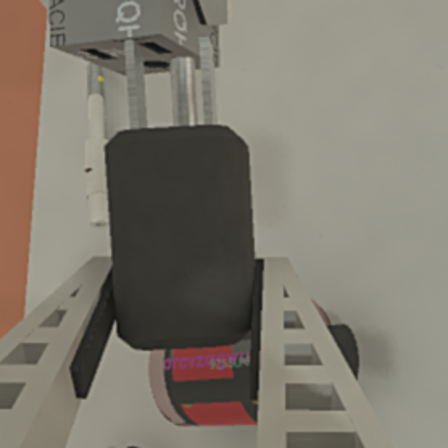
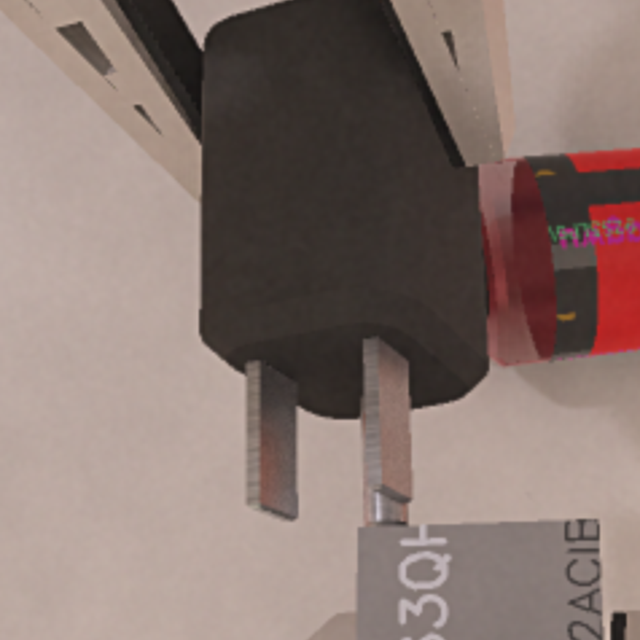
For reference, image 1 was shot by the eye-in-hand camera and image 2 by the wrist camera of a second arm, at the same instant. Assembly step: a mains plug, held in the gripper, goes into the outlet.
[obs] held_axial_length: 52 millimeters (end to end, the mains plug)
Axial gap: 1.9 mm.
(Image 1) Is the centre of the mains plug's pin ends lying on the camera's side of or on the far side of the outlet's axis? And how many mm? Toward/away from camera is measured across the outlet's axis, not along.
Camera's side, 14.0 mm
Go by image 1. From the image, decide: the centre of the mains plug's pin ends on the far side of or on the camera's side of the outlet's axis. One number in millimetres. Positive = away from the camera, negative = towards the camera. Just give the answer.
-14.0
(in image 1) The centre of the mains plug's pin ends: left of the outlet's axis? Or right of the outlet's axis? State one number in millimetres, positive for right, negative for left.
+6.6
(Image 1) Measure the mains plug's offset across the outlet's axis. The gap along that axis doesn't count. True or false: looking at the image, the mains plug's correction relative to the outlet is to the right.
False
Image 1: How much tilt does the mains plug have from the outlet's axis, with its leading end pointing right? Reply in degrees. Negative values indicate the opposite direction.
-3
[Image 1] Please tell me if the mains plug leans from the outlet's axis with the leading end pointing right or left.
Left
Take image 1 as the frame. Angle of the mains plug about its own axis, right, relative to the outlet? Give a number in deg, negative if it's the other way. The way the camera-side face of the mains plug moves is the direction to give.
+17
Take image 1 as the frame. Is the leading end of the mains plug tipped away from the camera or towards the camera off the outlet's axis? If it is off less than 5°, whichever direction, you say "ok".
ok
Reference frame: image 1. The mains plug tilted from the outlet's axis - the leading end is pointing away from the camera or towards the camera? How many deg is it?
0°
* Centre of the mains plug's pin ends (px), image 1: x=175, y=49
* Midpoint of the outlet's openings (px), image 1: x=141, y=57
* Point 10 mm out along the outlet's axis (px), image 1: x=141, y=107
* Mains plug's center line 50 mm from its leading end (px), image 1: x=192, y=321
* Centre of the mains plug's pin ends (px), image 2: x=358, y=518
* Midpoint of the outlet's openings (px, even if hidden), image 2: x=492, y=549
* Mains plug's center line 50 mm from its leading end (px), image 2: x=347, y=88
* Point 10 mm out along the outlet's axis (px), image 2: x=490, y=462
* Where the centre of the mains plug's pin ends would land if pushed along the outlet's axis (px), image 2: x=358, y=536
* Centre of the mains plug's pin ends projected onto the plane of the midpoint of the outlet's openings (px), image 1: x=175, y=39
